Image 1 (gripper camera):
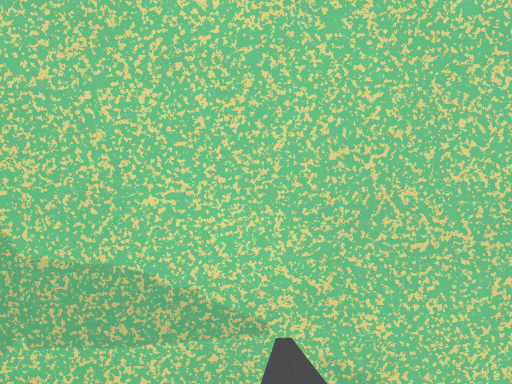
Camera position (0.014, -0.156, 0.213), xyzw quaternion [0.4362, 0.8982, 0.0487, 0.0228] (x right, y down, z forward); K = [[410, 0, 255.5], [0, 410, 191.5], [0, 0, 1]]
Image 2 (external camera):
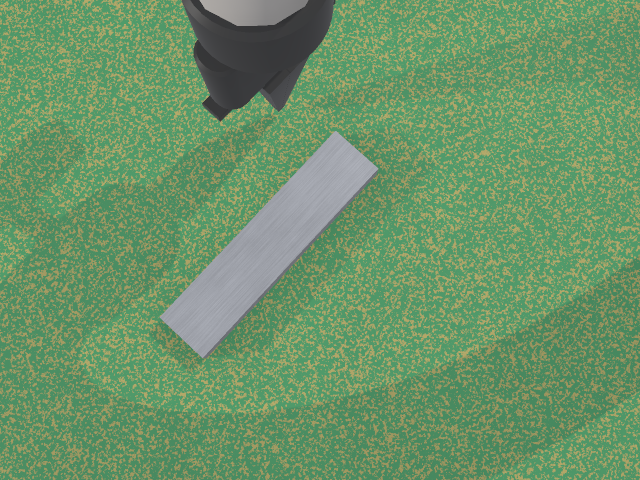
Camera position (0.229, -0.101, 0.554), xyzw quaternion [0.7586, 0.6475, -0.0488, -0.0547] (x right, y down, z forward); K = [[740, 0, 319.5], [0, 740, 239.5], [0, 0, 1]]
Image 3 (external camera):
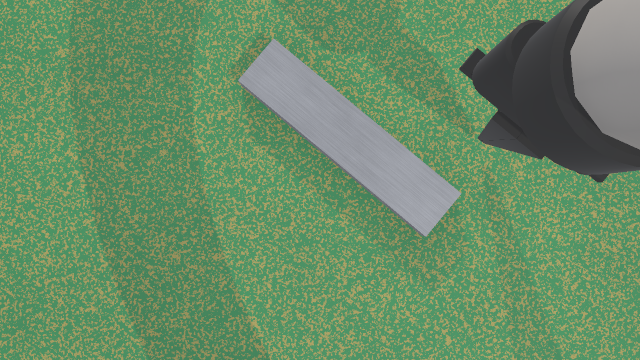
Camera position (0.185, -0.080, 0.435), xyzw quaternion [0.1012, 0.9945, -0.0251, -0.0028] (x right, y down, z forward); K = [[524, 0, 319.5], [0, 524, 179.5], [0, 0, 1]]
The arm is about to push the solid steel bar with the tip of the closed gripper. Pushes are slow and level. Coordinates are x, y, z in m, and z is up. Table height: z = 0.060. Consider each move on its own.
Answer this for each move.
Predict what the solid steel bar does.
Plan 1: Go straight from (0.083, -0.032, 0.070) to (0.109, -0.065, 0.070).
It slides along with almost no turn.
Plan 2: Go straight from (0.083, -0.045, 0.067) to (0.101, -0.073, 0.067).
It slides along with almost no turn.
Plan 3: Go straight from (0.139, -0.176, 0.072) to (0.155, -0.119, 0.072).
It slides along with almost no turn.
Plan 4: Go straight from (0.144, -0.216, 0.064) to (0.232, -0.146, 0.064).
It slides, and turns counterclockwise by about 35° (seen from above).
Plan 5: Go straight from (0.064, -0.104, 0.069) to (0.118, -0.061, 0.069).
It slides, and turns clockwise by about 15° (seen from above).
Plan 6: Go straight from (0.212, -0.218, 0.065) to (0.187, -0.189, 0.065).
It slides along with almost no turn.
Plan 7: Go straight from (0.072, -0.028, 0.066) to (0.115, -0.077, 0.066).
It slides along with almost no turn.
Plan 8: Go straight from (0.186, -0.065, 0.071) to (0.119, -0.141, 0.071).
It slides, and turns counterclockwise by about 35° (seen from above).
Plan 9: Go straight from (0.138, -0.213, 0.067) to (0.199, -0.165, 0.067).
It slides, and turns counterclockwise by about 15° (seen from above).
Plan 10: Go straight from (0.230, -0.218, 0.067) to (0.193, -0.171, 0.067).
It slides along with almost no turn.
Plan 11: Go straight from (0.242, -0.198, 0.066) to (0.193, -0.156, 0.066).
It slides along with almost no turn.
